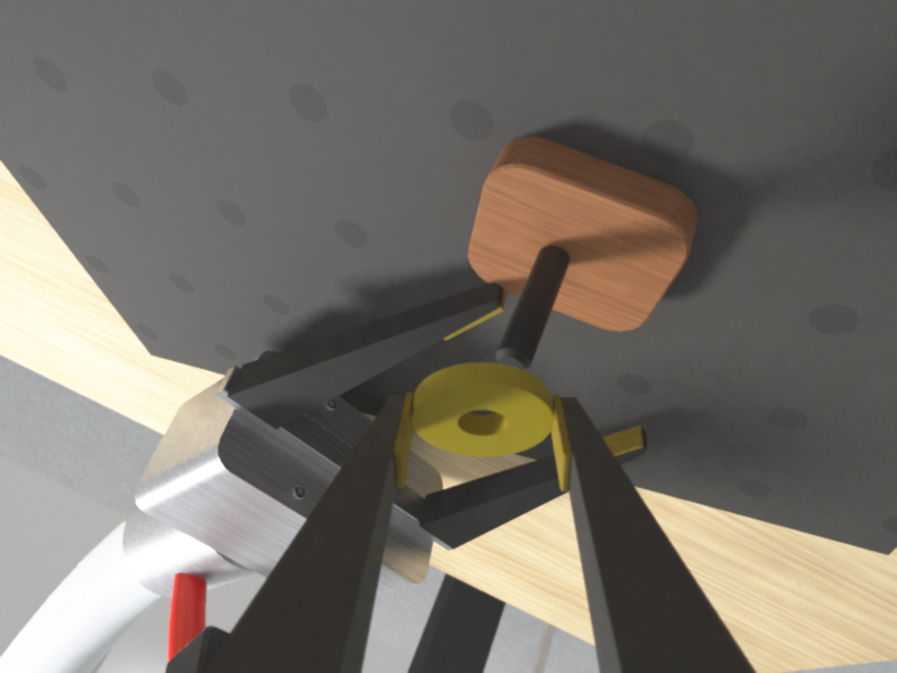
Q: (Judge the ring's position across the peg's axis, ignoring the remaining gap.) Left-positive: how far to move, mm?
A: -3 mm
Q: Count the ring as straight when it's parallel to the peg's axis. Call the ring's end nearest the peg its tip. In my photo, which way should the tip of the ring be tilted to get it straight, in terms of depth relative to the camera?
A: Toward the camera
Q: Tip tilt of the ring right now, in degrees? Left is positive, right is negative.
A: +19°
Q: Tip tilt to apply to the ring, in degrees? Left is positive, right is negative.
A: -19°
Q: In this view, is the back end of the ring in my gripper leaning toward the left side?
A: No
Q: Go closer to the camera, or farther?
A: Farther.
